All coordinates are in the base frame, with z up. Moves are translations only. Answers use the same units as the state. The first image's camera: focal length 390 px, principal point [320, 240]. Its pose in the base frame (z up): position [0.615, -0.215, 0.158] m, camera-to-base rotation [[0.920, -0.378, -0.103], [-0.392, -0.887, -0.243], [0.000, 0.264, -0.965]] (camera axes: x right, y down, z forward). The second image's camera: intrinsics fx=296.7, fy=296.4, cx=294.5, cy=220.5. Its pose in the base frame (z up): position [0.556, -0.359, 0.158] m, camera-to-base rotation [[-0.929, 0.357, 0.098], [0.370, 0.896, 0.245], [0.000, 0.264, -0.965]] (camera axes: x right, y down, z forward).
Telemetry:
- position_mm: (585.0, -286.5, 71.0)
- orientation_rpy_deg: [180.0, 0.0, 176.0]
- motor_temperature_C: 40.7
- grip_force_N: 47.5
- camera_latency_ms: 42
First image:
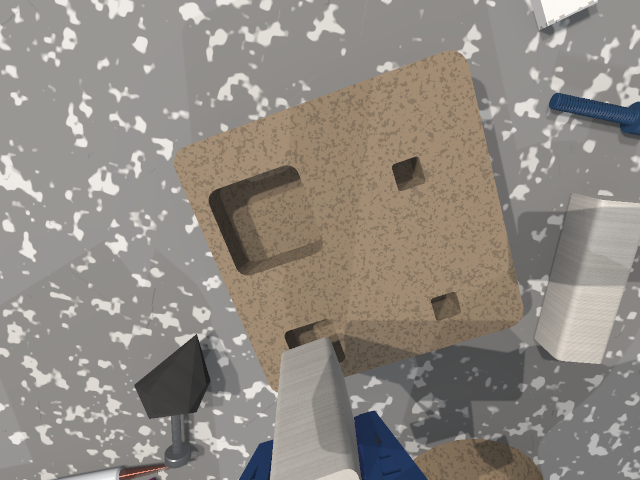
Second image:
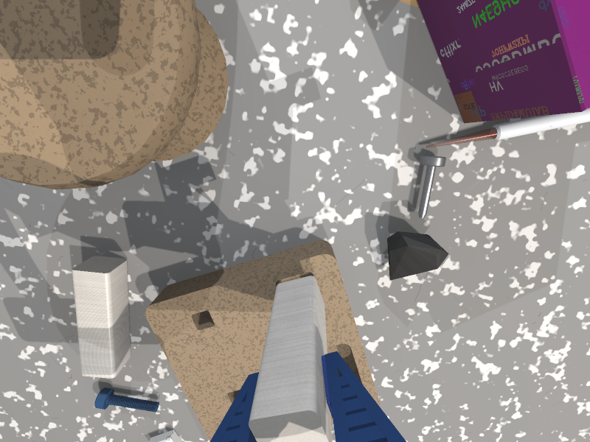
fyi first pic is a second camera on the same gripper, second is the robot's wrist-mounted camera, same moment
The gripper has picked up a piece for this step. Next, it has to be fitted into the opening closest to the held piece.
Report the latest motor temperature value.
40.7 C

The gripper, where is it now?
(585.0, -286.5, 71.0)
